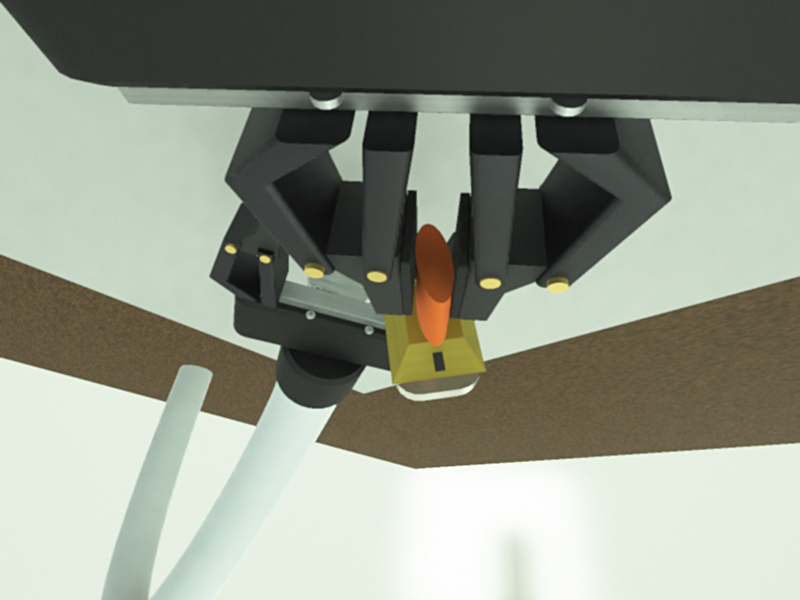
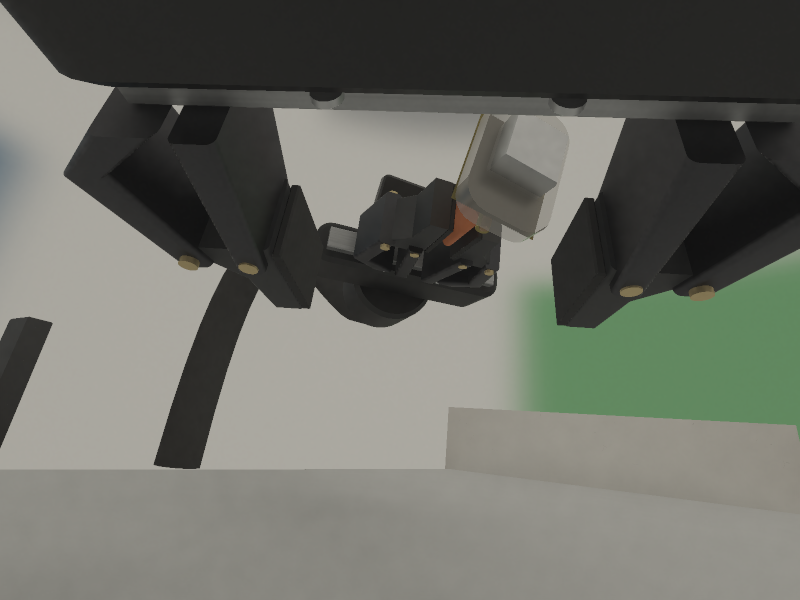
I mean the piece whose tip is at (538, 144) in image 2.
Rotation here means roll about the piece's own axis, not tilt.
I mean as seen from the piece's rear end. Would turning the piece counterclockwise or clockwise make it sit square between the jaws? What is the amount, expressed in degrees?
clockwise, 12°
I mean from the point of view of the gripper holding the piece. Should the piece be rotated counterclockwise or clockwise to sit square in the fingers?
clockwise
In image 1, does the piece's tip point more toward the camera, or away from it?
away
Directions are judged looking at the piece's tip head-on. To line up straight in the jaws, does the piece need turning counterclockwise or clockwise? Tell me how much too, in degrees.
counterclockwise, 12°
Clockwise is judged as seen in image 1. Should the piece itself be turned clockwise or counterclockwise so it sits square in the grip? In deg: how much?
clockwise, 12°
